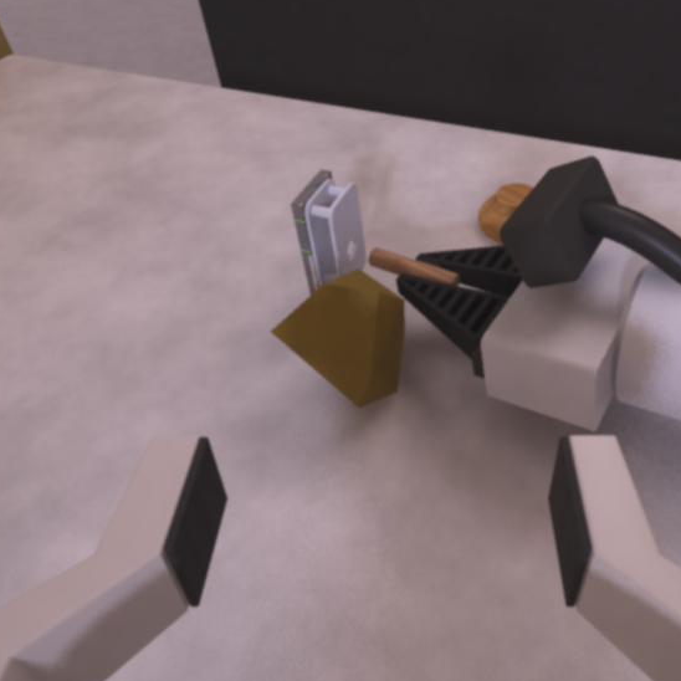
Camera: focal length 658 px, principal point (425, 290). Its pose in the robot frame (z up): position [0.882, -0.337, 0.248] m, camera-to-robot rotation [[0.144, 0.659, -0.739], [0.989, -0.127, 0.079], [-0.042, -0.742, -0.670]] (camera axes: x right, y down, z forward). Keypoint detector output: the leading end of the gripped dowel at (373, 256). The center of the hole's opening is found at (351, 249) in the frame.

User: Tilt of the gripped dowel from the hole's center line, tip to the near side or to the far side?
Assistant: far side

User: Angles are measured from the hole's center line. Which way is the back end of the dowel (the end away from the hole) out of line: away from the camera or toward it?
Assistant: Toward it

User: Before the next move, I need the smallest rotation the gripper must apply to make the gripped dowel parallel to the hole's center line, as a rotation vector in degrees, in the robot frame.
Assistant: [1, 0, 8]

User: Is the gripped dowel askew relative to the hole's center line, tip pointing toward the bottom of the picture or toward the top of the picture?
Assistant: up

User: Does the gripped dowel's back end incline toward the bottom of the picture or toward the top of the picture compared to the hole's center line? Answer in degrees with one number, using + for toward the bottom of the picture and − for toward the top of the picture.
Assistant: 6.2

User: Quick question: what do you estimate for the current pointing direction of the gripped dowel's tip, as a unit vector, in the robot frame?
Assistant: [-0.60, -0.80, 0.01]

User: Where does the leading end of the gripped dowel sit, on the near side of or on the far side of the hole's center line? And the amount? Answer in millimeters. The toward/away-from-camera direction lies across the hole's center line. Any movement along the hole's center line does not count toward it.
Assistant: 1 mm to the far side

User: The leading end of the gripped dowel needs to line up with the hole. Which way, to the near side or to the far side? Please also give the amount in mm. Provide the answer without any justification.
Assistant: 1 mm to the near side
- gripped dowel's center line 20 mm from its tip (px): (407, 267)
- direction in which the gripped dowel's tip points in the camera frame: [-0.88, -0.30, 0.37]
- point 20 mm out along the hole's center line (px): (387, 257)
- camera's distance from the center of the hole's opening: 34.0 cm
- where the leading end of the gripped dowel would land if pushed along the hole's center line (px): (352, 252)
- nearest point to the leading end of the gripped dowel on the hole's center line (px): (372, 254)
